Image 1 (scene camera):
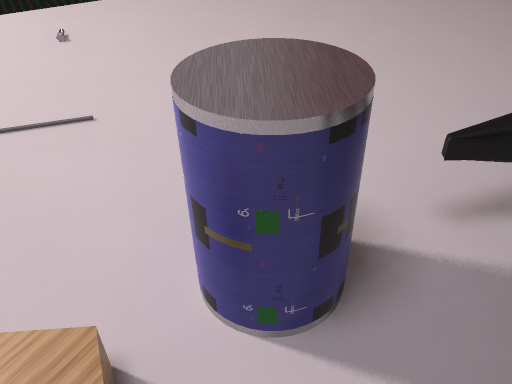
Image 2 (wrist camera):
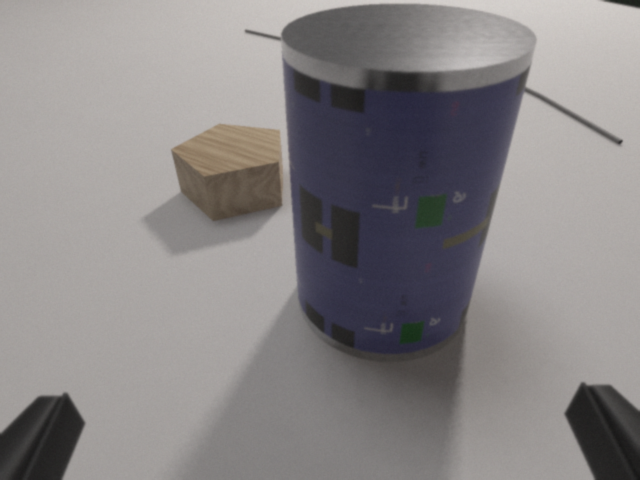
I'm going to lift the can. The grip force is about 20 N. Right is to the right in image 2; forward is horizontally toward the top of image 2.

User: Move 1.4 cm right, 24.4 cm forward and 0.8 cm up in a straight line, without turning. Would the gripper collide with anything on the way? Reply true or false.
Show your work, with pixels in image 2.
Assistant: Path of the gripper's tip: (324, 402) to (344, 45)
Height above the table: 5.5 cm to 6.3 cm
After 7.5 cm, a finger hits the can at (491, 216).
Answer: true
